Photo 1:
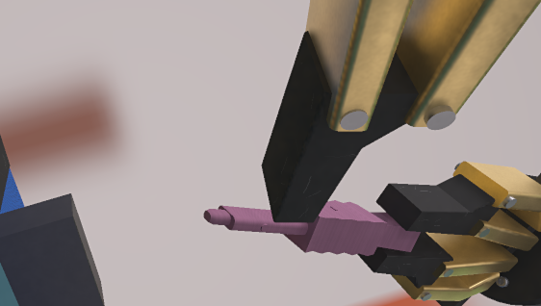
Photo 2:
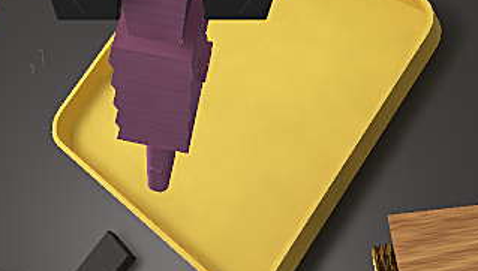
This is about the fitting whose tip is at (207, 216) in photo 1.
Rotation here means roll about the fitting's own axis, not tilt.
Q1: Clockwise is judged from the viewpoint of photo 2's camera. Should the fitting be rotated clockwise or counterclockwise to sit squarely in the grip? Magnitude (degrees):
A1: 12° counterclockwise

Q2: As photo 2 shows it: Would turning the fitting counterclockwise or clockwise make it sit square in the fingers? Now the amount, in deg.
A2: 12° counterclockwise
